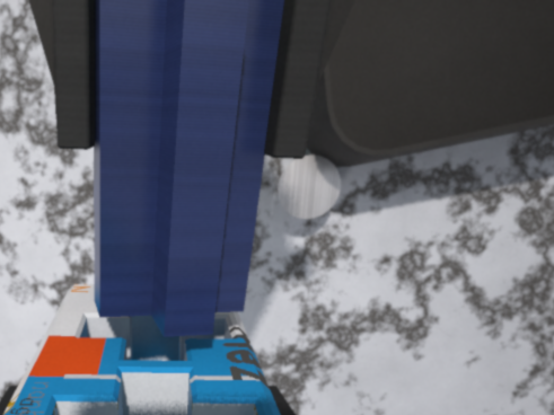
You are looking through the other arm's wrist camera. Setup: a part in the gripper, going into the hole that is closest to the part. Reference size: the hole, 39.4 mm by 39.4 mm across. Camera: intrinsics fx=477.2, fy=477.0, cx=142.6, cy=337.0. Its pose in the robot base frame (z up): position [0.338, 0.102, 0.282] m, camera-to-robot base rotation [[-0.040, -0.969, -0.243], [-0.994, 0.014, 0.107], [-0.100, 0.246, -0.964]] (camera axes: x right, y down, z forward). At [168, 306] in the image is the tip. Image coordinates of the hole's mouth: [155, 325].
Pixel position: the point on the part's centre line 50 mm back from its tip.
[182, 77]
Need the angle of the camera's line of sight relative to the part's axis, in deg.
69 degrees
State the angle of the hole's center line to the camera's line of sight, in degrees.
67 degrees
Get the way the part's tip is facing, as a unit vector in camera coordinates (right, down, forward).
[-0.04, 0.91, 0.42]
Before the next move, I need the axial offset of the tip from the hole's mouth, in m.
0.0081 m
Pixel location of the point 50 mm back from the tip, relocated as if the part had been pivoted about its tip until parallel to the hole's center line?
[172, 77]
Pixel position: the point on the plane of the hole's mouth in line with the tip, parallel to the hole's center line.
[167, 336]
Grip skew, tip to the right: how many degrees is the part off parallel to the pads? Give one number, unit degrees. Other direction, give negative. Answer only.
0
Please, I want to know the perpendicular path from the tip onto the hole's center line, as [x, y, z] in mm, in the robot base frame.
[1.4, 3.5, -6.7]
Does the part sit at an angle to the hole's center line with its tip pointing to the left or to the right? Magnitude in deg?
left, 2 degrees
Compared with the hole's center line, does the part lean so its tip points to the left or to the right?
left
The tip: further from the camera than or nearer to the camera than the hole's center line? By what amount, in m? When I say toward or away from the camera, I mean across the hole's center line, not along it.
nearer, 0.0070 m
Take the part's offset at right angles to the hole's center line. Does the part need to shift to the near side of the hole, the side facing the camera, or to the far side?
far
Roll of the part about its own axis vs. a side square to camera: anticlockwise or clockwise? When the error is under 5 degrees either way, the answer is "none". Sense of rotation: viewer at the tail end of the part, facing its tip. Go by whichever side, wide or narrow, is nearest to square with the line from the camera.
anticlockwise
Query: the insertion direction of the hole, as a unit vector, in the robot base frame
[-0.98, 0.05, -0.18]
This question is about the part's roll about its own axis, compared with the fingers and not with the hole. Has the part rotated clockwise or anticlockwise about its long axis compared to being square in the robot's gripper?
anticlockwise
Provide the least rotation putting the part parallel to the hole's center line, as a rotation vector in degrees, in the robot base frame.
[0, 0, 2]
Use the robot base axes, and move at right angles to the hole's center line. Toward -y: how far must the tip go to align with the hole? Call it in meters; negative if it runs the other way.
-0.0035
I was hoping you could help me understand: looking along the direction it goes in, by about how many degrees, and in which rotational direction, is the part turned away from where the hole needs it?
13° counterclockwise
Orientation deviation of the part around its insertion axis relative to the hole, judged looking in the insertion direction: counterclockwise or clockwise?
counterclockwise
